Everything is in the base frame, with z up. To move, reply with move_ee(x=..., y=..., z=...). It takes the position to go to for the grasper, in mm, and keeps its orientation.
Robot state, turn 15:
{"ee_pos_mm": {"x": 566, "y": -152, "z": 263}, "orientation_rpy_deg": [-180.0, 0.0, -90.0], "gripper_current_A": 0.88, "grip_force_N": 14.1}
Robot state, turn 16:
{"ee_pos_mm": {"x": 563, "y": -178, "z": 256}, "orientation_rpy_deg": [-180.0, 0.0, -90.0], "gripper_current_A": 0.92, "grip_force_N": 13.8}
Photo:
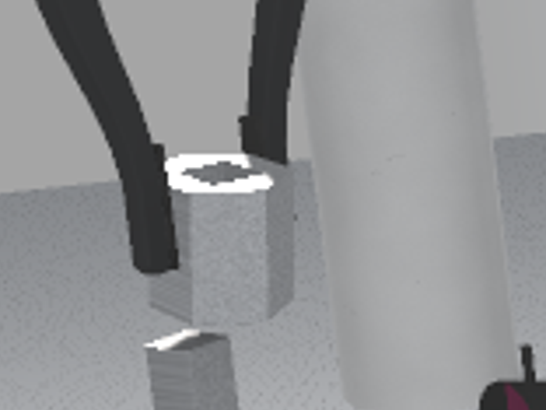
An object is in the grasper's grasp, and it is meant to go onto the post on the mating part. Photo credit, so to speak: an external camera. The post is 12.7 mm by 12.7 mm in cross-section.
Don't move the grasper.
move_ee(x=563, y=-178, z=256)
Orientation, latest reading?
[-180.0, 0.0, -90.0]
